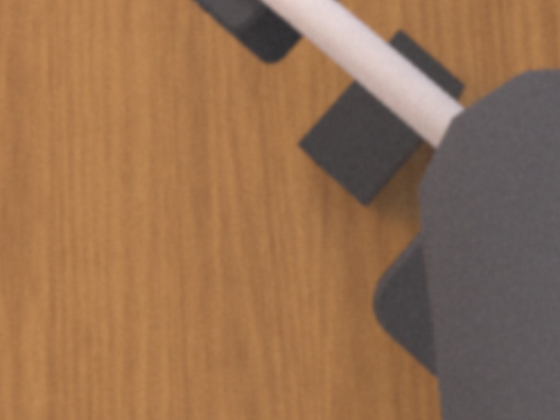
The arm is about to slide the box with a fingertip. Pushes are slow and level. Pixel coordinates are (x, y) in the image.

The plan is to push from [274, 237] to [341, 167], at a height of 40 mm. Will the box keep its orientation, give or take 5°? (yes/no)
yes
